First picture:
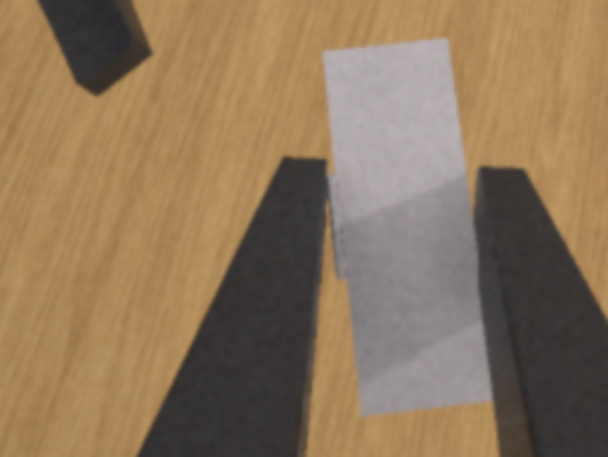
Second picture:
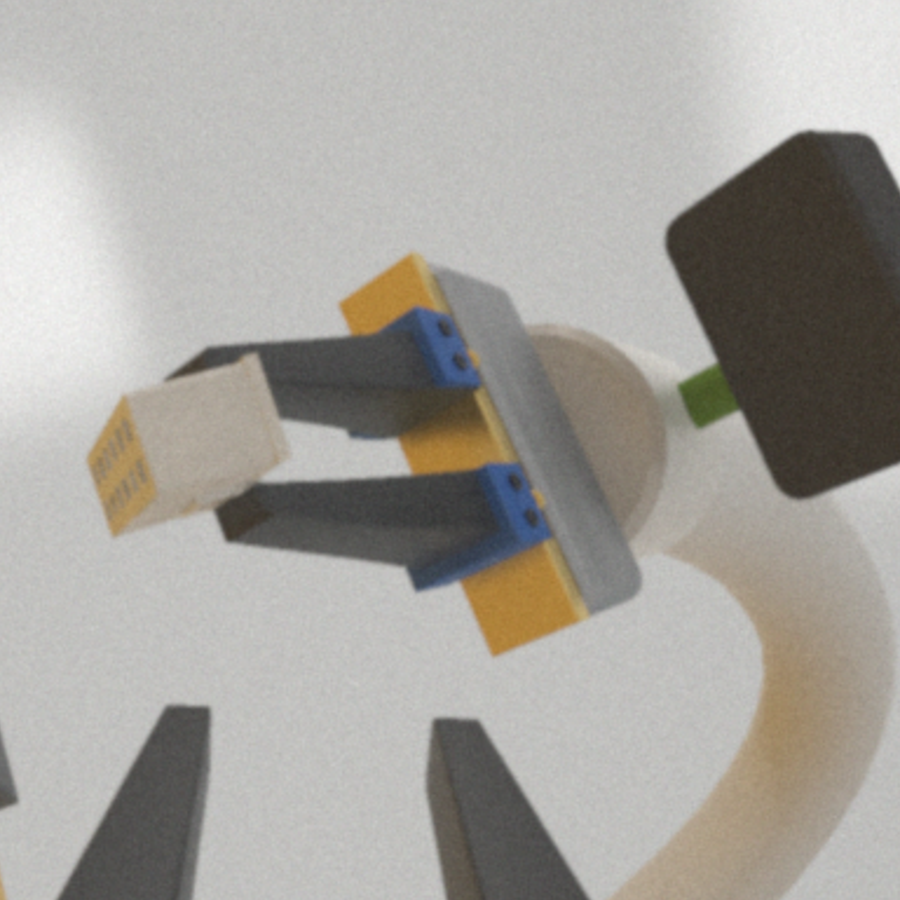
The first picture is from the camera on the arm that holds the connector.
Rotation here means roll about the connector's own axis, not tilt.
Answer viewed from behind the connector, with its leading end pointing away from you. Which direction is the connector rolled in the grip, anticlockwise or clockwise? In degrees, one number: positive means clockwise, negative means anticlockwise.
-9

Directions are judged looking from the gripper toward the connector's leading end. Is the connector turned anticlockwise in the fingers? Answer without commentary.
yes
